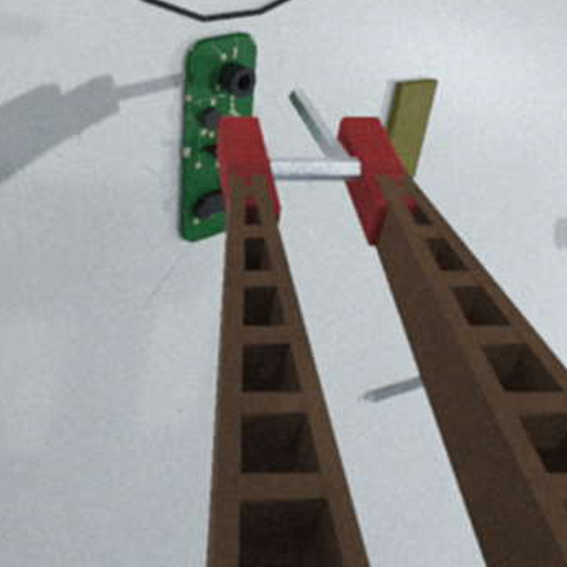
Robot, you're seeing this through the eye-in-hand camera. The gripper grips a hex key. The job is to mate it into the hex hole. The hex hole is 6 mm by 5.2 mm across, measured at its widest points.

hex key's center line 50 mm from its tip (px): (347, 173)
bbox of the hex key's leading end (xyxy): [288, 89, 305, 103]
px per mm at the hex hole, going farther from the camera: 2.3
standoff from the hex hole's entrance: 2.32 cm
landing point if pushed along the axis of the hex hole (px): (245, 73)
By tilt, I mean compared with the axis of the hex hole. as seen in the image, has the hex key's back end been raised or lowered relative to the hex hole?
it's been lowered.
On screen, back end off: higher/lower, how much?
Lower, 13°
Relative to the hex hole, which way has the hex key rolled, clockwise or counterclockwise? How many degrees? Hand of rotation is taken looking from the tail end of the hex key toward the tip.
Hard to tell from this view: probably between 5° clockwise and 28° counterclockwise. I'd look again from closer, or from another side.
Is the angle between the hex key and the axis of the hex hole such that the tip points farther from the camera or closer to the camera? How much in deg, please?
farther, 28°
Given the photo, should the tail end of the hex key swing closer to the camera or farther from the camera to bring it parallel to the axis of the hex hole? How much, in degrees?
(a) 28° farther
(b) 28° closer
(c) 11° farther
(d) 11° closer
a
